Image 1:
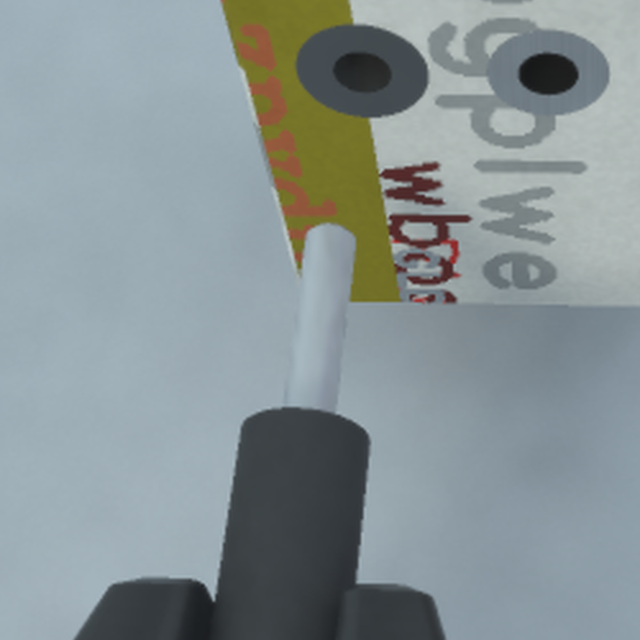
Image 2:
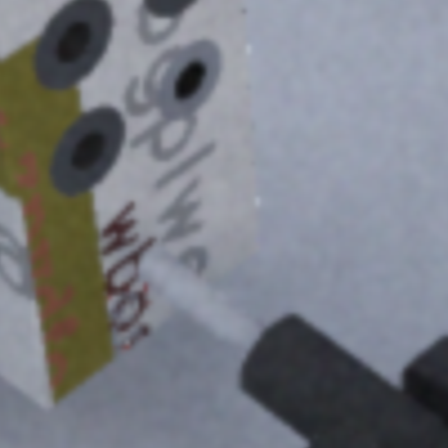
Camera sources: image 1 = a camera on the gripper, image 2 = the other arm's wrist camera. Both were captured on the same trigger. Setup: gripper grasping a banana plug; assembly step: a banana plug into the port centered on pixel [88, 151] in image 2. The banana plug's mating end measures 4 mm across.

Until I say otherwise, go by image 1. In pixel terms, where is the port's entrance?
(362, 72)
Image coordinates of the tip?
(331, 233)
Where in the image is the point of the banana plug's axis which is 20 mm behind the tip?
(302, 461)
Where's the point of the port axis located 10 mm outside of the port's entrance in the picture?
(349, 170)
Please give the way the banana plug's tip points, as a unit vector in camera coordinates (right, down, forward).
[0.05, -0.87, 0.49]
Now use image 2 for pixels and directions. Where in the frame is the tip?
(147, 260)
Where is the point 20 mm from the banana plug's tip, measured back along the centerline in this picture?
(286, 365)
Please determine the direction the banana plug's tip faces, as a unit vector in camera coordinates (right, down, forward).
[-0.72, -0.54, 0.44]
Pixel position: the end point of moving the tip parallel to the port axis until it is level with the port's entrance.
(78, 212)
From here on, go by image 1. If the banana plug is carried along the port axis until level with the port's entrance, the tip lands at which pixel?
(345, 132)
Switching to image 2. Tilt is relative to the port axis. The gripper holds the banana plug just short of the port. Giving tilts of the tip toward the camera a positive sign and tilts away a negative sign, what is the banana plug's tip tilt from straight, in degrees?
+2°
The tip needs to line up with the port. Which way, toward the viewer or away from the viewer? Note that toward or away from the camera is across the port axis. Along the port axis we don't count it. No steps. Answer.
Toward
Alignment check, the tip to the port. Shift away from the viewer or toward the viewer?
Toward
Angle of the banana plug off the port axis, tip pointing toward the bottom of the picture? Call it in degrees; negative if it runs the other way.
-2
